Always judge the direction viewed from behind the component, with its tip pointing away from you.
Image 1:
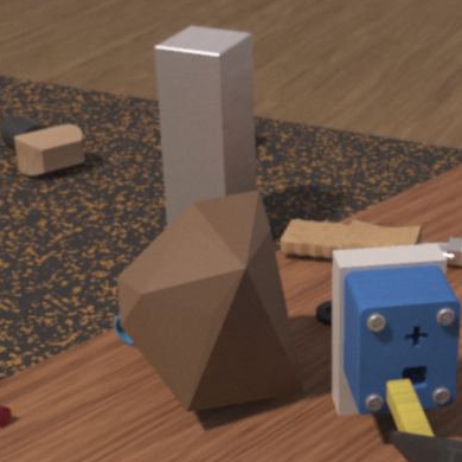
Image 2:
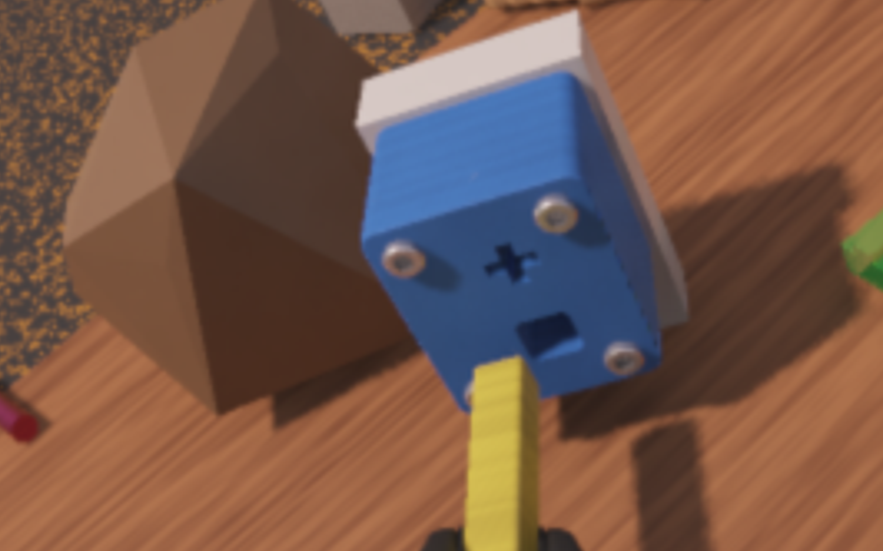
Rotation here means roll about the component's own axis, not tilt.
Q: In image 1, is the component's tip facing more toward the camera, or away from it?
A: away
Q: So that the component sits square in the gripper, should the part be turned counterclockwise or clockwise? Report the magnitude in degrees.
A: clockwise, 23 degrees
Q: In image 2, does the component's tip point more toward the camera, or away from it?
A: away
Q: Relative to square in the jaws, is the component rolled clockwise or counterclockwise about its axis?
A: counterclockwise
